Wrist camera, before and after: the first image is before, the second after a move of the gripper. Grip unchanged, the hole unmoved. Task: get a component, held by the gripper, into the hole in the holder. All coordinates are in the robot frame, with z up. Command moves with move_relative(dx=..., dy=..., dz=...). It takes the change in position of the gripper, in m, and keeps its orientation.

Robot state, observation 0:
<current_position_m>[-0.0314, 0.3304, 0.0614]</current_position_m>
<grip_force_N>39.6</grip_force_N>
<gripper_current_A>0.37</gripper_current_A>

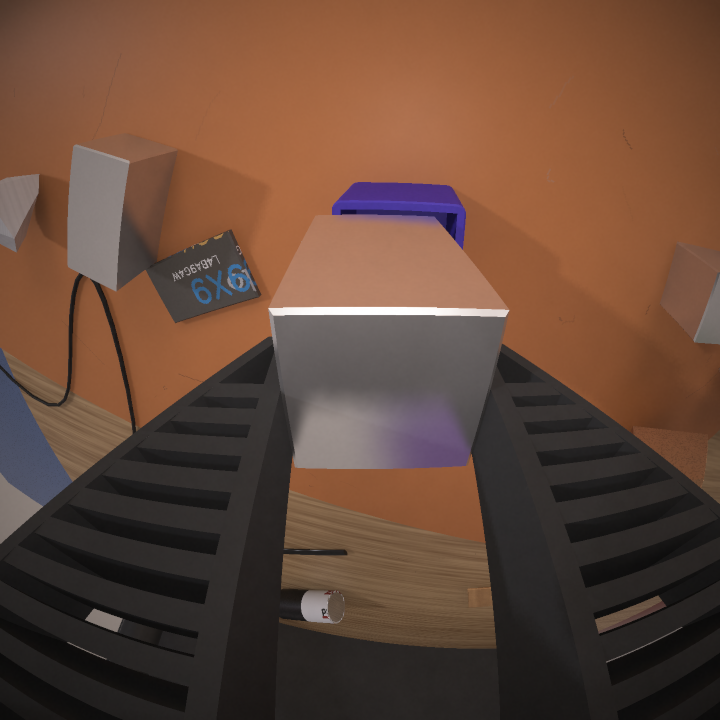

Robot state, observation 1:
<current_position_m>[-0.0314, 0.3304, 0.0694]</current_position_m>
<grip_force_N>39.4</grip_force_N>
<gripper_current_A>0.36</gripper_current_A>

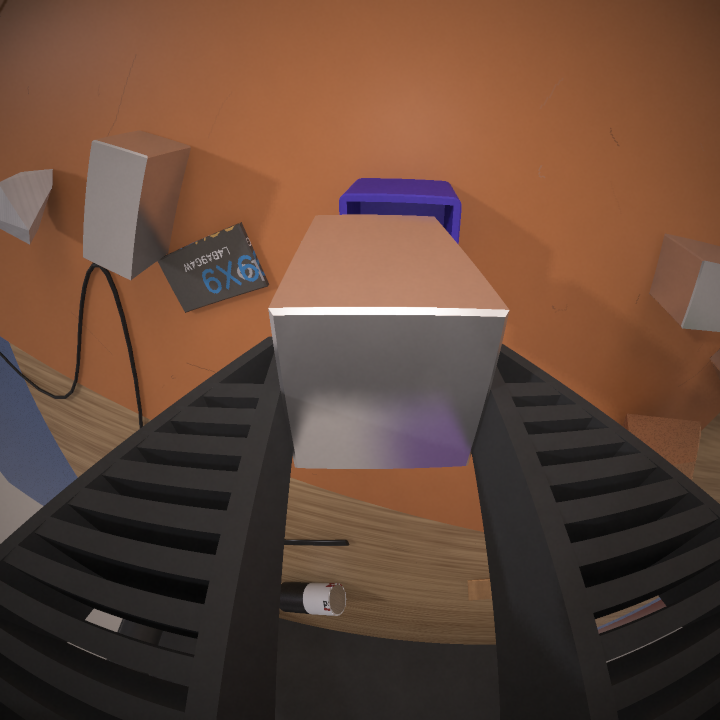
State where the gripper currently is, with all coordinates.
[-0.0314, 0.3304, 0.0694]
